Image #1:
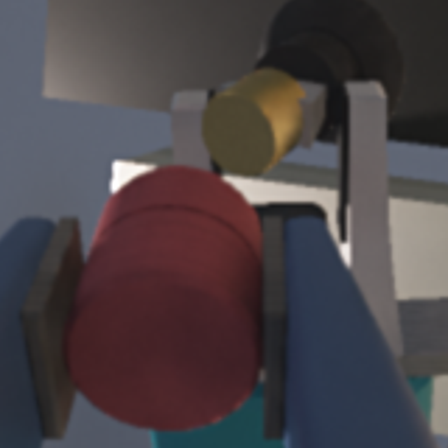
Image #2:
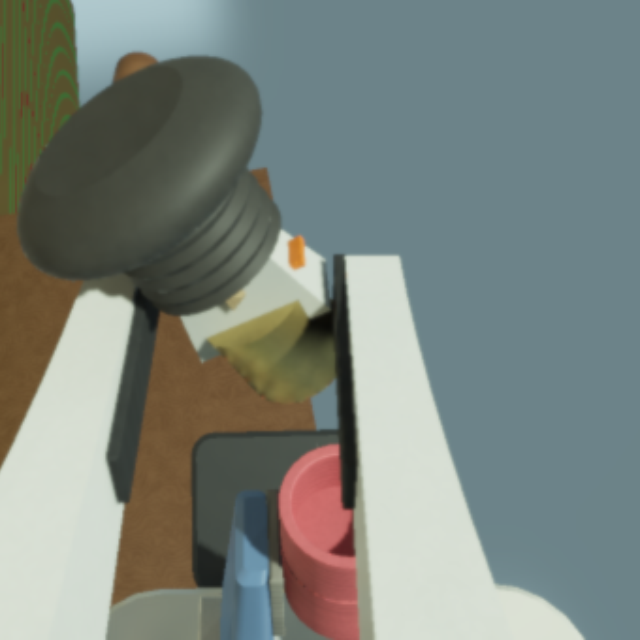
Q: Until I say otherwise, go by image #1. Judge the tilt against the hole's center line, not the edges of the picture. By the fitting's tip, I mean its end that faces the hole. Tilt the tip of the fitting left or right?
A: Right
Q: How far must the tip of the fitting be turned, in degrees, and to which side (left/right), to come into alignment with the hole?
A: 28 degrees, right
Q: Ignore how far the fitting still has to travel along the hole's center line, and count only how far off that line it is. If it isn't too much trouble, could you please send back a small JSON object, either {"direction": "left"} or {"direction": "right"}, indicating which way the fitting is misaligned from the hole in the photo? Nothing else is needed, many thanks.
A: {"direction": "right"}
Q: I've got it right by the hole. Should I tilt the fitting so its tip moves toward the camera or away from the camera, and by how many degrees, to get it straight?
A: Tip toward the camera, 5°
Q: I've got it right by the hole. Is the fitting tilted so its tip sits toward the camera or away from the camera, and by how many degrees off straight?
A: Tip away from the camera, 5°
